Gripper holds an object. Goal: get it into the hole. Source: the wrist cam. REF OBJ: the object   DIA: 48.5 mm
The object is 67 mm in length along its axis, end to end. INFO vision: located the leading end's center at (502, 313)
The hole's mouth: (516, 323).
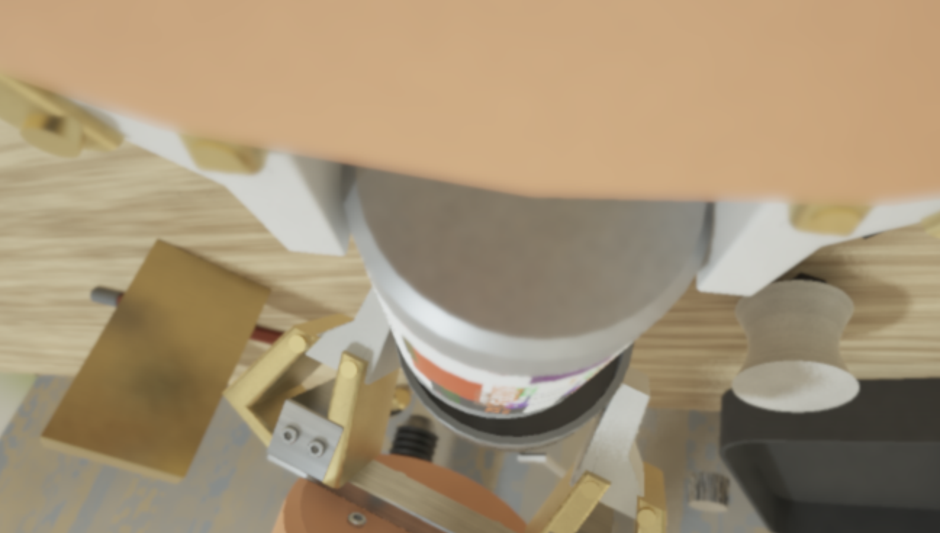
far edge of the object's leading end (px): (506, 224)
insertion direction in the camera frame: [-0.06, 0.25, 0.97]
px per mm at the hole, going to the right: 4.2
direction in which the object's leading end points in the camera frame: [-0.13, 0.25, 0.96]
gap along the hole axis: 6.5 mm
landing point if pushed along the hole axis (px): (502, 321)
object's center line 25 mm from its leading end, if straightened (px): (502, 277)
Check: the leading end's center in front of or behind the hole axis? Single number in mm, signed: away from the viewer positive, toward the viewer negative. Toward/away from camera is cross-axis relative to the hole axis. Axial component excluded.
0.6
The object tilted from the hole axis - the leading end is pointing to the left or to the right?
left
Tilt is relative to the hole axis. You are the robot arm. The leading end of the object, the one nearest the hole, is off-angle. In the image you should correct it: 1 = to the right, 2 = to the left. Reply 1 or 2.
1
